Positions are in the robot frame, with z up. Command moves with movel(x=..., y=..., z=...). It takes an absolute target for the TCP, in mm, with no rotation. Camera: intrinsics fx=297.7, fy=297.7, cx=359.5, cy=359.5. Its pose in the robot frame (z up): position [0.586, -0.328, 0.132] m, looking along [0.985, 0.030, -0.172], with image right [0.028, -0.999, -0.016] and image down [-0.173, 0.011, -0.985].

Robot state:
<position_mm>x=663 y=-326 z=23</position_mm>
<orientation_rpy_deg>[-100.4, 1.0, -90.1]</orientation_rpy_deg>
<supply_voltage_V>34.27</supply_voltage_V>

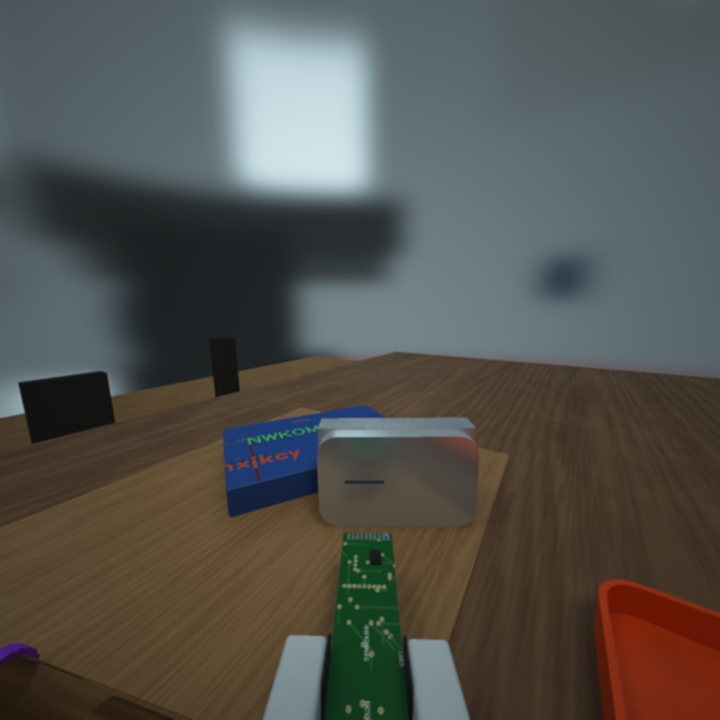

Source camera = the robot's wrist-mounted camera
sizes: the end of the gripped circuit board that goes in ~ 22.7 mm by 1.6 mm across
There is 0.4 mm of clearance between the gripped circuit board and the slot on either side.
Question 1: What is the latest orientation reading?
[-100.4, 1.0, -90.1]

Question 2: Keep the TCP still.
movel(x=663, y=-326, z=23)
